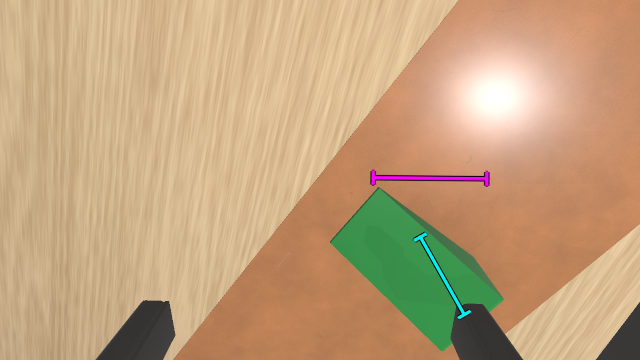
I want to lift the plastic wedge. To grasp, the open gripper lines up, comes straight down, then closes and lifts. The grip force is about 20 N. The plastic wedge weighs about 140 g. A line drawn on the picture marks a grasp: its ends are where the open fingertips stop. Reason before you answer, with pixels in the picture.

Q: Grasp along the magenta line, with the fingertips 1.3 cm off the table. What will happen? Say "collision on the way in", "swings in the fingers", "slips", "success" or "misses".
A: Open fingertips: (373, 177) and (486, 178)
Way in: clear.
Between the pads: nothing. They close 1.9 cm to the side of it.
Answer: misses
